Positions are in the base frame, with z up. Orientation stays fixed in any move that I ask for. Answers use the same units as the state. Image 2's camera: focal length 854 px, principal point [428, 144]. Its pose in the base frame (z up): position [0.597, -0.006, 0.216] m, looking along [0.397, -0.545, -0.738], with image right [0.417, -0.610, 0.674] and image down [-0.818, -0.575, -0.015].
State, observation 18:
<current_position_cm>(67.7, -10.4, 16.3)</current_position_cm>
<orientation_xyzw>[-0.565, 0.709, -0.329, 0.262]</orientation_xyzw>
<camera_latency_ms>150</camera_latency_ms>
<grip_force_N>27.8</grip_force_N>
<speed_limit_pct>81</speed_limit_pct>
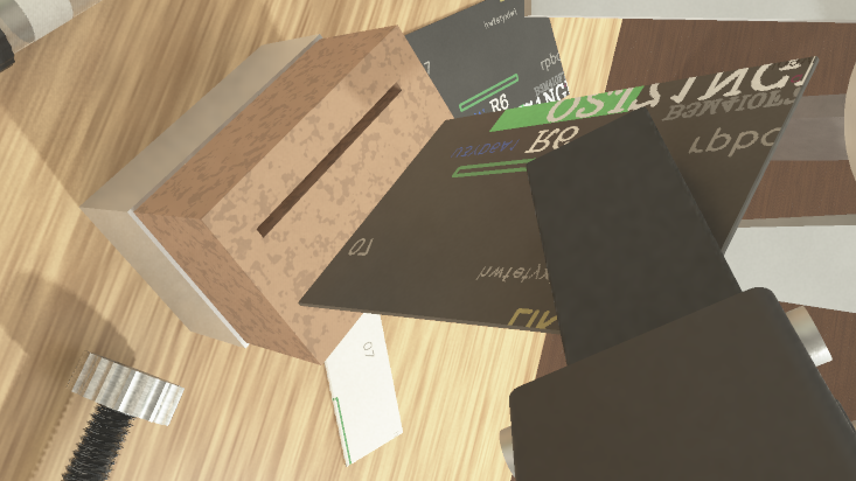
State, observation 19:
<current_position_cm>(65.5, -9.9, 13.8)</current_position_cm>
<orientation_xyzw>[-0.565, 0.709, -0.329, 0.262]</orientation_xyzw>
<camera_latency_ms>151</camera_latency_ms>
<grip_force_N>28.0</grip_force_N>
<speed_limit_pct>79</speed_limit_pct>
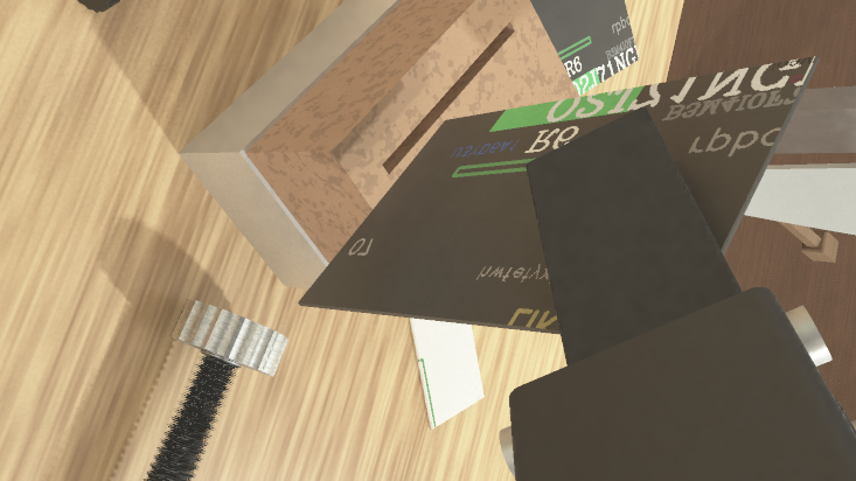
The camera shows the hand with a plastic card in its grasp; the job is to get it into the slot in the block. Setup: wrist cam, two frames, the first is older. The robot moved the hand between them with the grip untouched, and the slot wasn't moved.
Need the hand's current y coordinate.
-9.9
